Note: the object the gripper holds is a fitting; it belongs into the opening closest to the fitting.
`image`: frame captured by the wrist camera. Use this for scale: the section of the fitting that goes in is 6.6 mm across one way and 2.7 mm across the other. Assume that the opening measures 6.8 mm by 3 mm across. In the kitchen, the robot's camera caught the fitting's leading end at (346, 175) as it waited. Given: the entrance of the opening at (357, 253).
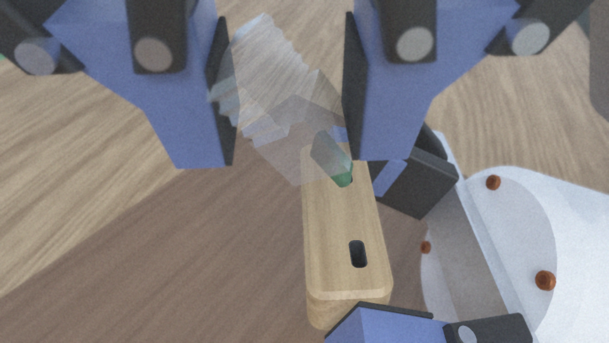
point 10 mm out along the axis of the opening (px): (361, 226)
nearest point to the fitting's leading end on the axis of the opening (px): (365, 197)
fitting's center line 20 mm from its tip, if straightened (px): (352, 91)
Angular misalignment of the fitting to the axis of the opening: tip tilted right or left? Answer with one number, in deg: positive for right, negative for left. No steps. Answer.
33.8
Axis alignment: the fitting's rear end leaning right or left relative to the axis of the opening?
left
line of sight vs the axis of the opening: 34.2°
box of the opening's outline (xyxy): [350, 241, 365, 266]
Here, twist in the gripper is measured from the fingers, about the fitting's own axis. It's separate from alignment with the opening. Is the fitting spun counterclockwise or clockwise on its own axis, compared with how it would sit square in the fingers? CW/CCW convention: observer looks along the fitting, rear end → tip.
clockwise
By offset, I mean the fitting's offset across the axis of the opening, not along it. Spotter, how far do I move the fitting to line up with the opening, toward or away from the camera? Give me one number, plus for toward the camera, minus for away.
+5.7 mm
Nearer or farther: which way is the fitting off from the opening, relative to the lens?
Farther
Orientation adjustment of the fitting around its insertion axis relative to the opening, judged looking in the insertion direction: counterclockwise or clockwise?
counterclockwise
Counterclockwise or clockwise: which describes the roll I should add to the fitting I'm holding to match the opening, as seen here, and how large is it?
Counterclockwise, 16.5°.
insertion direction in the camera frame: [0.02, 0.71, 0.70]
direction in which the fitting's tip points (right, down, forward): [0.58, 0.59, 0.56]
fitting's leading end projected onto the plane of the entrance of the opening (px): (342, 231)
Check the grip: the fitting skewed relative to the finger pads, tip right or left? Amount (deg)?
34.2° right
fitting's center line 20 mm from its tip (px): (287, 109)
